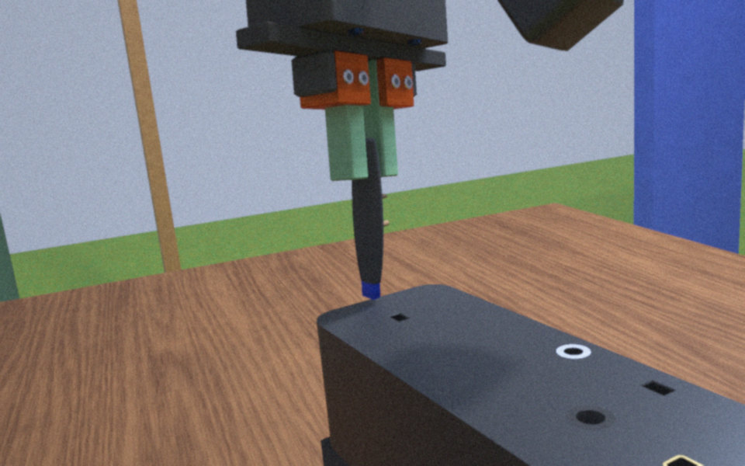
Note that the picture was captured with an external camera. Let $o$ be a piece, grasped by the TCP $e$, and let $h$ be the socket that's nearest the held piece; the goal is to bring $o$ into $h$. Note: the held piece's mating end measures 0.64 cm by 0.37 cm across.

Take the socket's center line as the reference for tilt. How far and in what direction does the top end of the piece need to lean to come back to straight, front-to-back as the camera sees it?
4° away from the camera
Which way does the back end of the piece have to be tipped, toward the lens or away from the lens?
Away from the lens
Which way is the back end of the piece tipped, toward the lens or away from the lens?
Toward the lens
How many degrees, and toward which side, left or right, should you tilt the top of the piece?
3 degrees, left
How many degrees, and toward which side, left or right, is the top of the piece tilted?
3 degrees, right
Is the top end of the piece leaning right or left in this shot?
Right.
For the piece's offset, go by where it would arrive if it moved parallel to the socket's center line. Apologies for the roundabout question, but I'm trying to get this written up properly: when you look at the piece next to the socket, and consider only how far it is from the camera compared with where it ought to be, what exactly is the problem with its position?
It's too far from the camera
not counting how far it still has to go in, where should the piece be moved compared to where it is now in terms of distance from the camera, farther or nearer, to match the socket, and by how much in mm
nearer, 19.2 mm
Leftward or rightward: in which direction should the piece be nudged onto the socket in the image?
Rightward
